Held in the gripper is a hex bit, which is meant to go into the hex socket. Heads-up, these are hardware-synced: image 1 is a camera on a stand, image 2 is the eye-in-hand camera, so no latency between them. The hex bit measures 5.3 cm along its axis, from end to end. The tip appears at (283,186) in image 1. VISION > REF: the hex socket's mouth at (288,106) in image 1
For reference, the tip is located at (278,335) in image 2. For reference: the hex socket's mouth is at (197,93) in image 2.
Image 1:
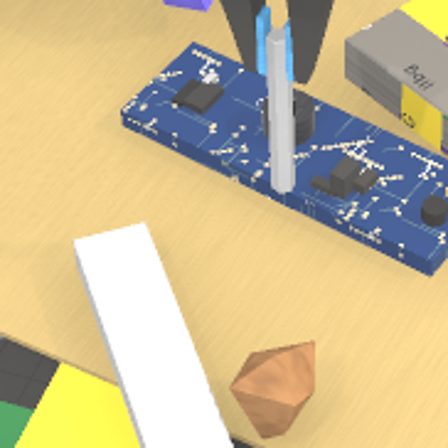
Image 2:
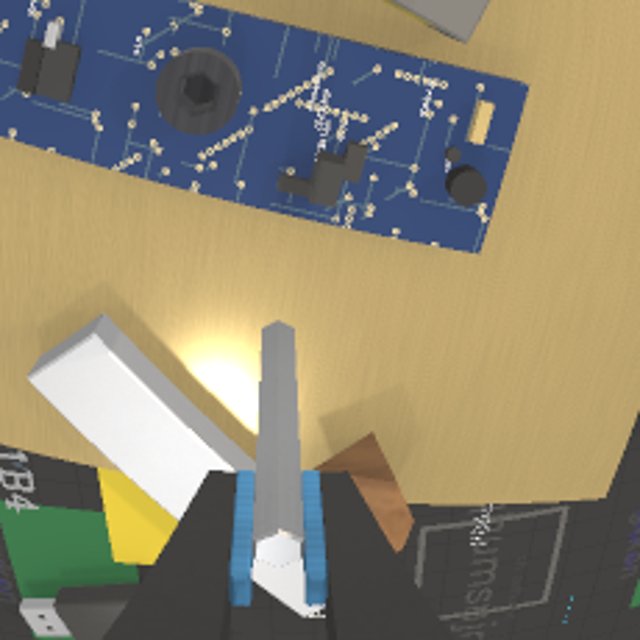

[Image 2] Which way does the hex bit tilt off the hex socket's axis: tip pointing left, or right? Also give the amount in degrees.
0 degrees

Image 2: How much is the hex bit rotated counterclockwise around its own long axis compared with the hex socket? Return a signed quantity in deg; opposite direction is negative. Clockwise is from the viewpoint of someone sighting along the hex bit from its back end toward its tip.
14

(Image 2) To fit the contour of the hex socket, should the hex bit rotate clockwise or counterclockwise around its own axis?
Clockwise

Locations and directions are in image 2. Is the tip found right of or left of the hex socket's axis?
Right

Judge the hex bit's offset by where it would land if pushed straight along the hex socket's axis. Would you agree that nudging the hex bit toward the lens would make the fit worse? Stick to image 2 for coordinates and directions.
No

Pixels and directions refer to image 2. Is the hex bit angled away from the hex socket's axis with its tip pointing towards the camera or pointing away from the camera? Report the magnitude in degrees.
0 degrees

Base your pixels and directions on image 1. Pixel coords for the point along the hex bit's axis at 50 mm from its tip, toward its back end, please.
(278,45)

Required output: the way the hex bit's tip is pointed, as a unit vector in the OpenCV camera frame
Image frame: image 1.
[0.02, 0.70, 0.71]

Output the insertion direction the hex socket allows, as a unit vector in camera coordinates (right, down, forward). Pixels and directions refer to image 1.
[0.02, 0.70, 0.71]

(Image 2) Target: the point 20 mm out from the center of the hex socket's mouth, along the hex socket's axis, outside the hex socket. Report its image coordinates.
(182,115)

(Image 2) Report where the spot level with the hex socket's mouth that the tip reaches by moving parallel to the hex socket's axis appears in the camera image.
(278,305)

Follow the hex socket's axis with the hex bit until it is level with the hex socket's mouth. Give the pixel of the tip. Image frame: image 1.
(284,217)
